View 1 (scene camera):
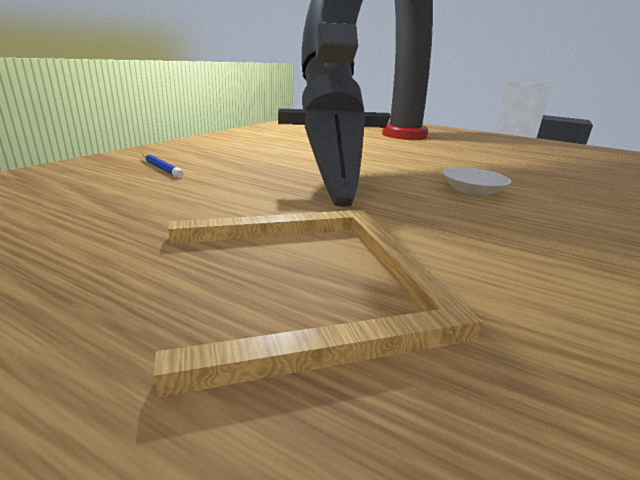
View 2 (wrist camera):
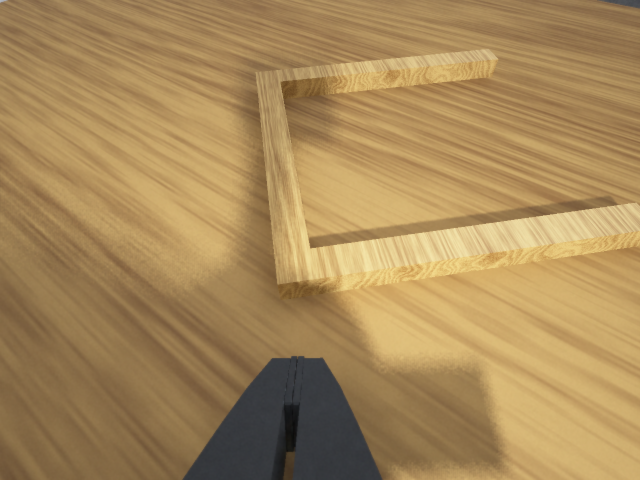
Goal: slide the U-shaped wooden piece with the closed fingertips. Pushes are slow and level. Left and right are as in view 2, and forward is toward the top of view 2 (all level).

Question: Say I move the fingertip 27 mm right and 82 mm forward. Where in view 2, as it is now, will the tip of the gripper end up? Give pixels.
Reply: (359, 203)

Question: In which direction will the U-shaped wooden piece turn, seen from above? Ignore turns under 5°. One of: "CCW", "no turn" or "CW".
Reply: no turn

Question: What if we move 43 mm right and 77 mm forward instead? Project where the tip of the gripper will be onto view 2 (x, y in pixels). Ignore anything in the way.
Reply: (394, 210)

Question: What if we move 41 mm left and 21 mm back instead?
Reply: (165, 446)

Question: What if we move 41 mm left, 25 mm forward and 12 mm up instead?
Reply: (185, 298)
